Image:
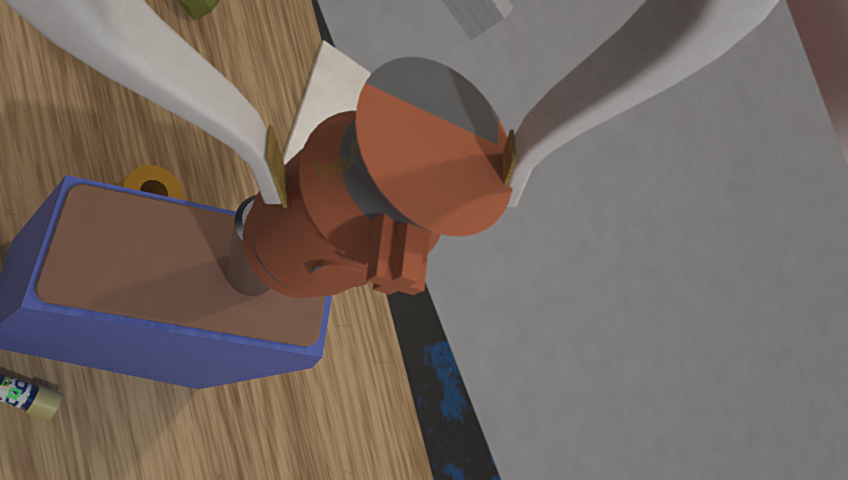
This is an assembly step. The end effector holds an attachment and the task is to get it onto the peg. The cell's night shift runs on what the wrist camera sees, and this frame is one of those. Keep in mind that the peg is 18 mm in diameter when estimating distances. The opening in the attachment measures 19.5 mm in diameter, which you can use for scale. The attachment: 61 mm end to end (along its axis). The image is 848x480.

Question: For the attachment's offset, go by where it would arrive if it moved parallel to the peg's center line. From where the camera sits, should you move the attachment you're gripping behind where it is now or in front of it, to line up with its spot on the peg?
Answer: Behind
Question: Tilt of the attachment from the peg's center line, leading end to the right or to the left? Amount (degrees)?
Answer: 16° left
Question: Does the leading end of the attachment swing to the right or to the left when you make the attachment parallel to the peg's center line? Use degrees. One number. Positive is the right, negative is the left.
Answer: 16
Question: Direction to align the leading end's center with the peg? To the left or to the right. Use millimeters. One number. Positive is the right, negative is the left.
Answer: -9
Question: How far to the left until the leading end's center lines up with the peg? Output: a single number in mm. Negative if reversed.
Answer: 9
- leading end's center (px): [297, 243]
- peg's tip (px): [267, 219]
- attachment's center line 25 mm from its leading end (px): [344, 210]
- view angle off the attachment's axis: 30°
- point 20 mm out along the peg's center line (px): [275, 191]
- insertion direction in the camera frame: [-0.31, 0.34, 0.89]
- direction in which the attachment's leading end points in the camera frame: [-0.56, 0.29, 0.78]
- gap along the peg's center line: 27 mm
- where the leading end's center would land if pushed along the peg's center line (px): [283, 275]
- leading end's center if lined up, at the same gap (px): [278, 180]
